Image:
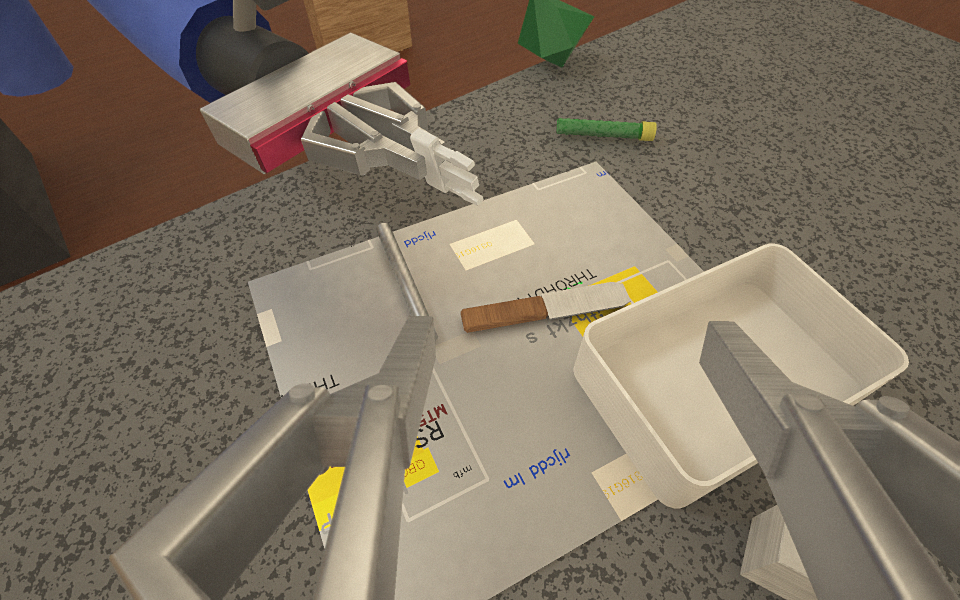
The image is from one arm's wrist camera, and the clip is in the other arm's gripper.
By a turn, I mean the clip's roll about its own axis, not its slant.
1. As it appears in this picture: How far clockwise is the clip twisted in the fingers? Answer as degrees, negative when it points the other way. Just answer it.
-11.6
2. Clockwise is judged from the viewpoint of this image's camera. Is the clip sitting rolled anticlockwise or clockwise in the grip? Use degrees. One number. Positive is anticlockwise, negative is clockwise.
+11.6
